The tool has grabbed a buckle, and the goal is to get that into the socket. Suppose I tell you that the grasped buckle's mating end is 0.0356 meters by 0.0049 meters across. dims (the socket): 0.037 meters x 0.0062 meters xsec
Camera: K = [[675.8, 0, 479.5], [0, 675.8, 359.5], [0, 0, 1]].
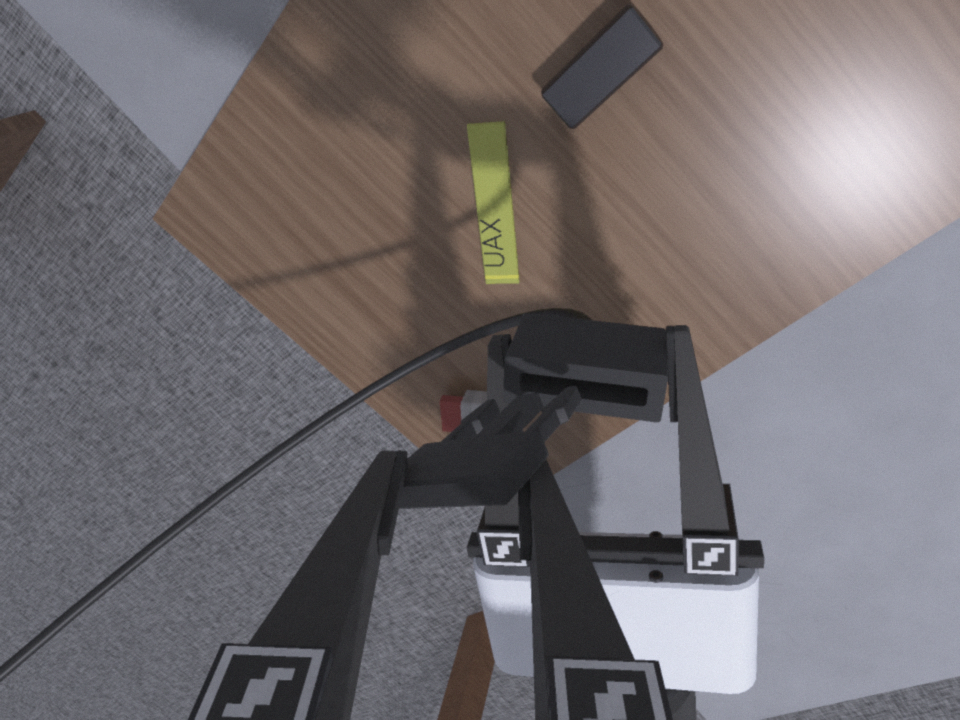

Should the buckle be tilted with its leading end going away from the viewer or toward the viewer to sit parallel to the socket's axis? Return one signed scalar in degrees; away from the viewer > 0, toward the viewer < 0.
4

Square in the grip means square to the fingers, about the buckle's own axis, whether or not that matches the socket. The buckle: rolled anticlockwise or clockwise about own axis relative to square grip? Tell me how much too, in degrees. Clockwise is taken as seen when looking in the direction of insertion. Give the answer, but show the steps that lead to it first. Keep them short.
Across its leading end, its midline runs from (528, 393) to (534, 408)
Square in the fingers, that would run from (532, 393) to (531, 407)
So it's rolled about 27° anticlockwise
Final answer: anticlockwise, 27 degrees

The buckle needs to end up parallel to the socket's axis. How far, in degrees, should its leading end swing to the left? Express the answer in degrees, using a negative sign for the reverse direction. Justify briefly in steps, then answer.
Leading end at (531, 400)
30 mm back along its center line: (477, 454)
If it were straight, that would be at (513, 461)
The difference has a component of 37.0 px to the left
At about 3.95 px/mm, that's 37.0 / 3.95 = 9.4 mm
Its back end leans asin(9.4 / 30) = 18° that way, so its leading end points to the right
Final answer: 18

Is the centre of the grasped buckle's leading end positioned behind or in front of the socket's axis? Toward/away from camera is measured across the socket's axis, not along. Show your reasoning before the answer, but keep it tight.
Leading end at (531, 400), socket at (582, 389)
Gap along the axis ≈ 5.0 mm
Pushed straight in, it lands at (534, 392)
Its miss has a component of 13.8 px away from the viewer
Scale that way ≈ 2.95 px/mm
Offset = 13.8 / 2.95 = 4.7 mm
Final answer: behind

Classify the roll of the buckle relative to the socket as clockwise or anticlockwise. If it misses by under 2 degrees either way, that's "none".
anticlockwise

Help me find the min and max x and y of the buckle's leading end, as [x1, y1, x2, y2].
[485, 385, 582, 414]

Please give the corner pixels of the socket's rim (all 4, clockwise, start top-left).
(519, 372), (649, 388), (646, 407), (518, 390)

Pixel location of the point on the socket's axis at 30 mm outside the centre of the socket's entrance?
(571, 448)

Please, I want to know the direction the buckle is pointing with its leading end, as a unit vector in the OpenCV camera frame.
[0.52, -0.41, 0.75]

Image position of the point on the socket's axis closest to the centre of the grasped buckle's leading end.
(580, 398)

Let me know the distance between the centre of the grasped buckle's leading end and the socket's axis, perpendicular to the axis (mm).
14.2 mm
